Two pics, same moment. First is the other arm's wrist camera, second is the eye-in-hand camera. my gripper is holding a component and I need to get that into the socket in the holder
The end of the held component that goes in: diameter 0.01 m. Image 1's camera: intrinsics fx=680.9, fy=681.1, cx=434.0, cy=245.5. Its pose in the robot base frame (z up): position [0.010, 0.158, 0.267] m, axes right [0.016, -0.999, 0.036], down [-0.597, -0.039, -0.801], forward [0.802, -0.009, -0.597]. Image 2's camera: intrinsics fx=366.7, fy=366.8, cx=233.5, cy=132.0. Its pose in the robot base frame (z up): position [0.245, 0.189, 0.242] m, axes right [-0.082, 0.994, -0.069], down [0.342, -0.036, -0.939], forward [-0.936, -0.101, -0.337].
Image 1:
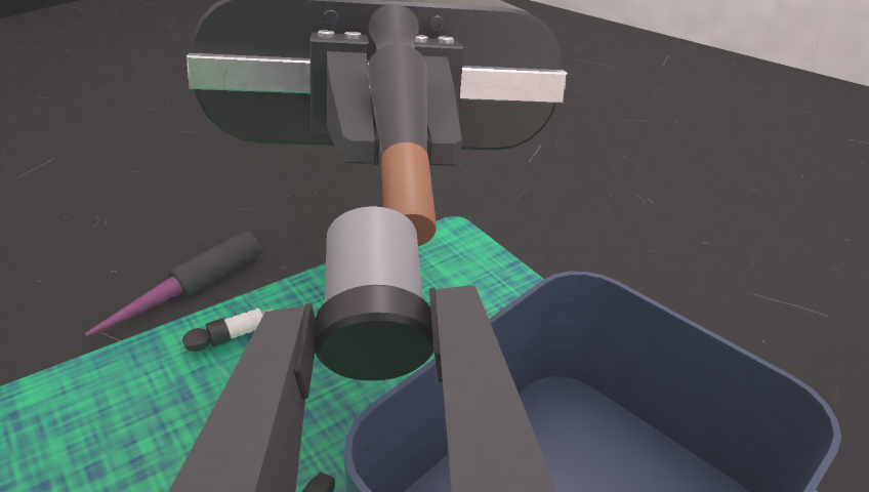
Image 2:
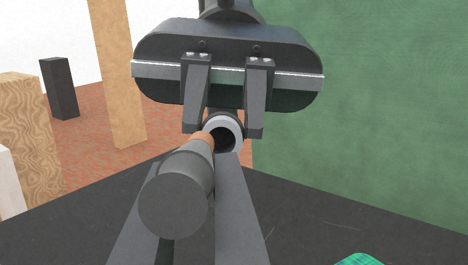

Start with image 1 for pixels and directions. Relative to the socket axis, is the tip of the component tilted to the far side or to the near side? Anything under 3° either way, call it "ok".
ok
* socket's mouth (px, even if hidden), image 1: (372, 238)
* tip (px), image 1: (410, 231)
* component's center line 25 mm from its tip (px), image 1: (403, 145)
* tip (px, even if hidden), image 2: (201, 143)
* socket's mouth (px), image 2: (221, 141)
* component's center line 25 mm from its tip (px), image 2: (195, 156)
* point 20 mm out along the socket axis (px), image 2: (219, 150)
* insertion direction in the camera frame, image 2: [-0.01, -0.13, 0.99]
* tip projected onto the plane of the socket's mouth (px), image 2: (201, 142)
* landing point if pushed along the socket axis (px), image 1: (411, 237)
